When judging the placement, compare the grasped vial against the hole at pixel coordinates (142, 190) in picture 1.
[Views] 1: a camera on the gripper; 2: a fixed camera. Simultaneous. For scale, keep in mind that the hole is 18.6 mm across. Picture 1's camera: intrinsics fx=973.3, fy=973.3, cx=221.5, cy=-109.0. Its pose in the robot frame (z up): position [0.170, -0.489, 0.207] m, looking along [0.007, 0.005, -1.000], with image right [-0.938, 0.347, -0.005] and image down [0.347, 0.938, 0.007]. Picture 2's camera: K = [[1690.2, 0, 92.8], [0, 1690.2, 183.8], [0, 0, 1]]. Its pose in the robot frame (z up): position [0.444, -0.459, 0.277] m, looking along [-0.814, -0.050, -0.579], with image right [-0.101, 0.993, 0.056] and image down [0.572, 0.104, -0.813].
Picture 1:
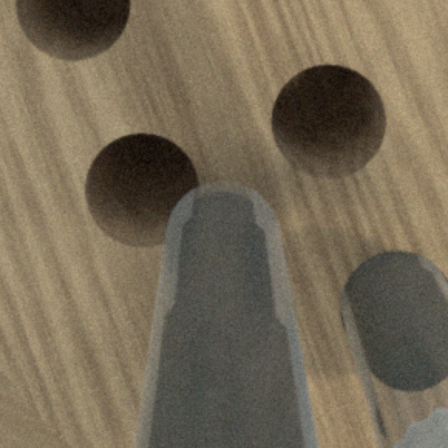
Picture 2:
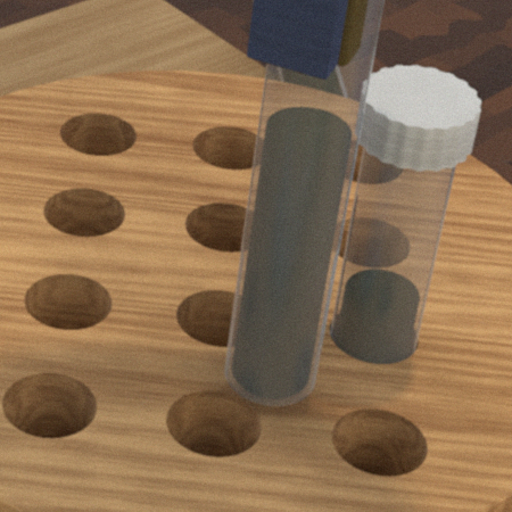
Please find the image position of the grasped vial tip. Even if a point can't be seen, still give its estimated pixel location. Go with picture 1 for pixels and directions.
(222, 236)
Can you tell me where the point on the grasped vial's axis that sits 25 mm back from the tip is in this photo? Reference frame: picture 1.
(224, 304)
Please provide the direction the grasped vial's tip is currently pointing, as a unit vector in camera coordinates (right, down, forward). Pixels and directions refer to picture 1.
[0.00, -0.01, 1.00]
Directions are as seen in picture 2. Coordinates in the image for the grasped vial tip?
(269, 378)
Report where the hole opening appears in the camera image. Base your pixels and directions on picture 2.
(213, 423)
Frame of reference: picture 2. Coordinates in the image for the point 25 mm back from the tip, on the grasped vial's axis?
(285, 279)
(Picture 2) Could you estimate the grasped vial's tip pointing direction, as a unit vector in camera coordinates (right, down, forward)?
[-0.06, 0.82, 0.57]
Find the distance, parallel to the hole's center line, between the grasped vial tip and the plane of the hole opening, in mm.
4 mm
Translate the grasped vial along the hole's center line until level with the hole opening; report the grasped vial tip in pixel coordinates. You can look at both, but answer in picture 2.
(266, 393)
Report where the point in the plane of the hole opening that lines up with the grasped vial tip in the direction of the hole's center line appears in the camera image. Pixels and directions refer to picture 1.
(223, 227)
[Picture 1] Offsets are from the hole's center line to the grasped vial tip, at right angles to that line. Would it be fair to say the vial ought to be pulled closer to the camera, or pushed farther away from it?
pulled
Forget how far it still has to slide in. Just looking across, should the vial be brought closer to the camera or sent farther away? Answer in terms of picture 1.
closer
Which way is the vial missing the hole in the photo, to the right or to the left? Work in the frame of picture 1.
It's missing it to the right.
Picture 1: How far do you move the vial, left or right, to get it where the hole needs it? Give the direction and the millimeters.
14 mm left
